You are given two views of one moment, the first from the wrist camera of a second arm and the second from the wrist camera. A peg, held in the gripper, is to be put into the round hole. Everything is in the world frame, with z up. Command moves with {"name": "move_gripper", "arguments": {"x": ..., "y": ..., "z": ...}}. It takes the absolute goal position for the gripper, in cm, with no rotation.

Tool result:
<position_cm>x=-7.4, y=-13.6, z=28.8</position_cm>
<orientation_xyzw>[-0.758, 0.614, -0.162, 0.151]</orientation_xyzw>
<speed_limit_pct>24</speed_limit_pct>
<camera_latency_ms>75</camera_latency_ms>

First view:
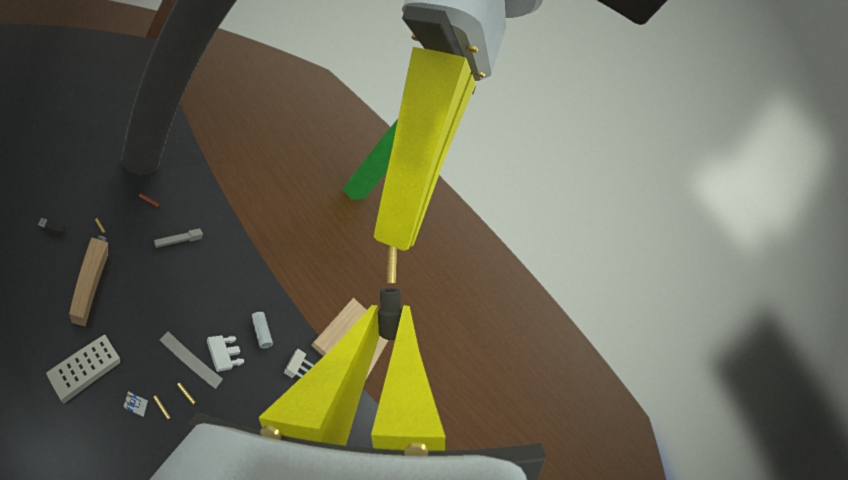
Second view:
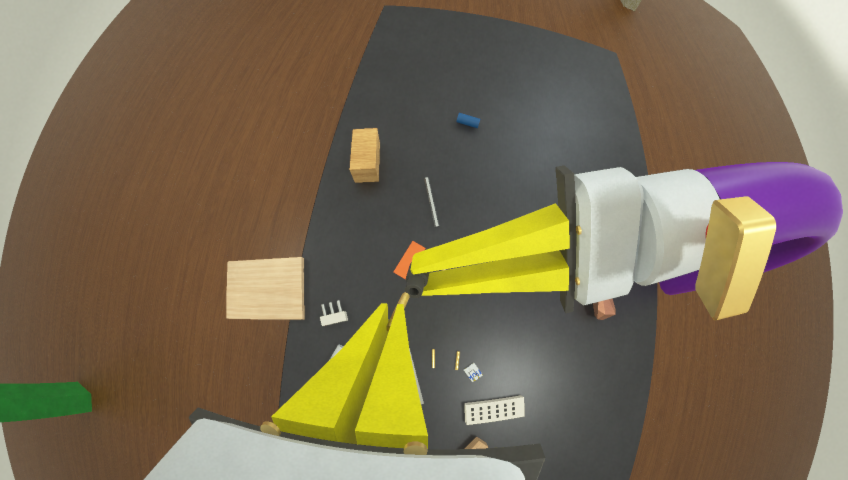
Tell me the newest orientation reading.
[-0.758, 0.614, -0.162, 0.151]
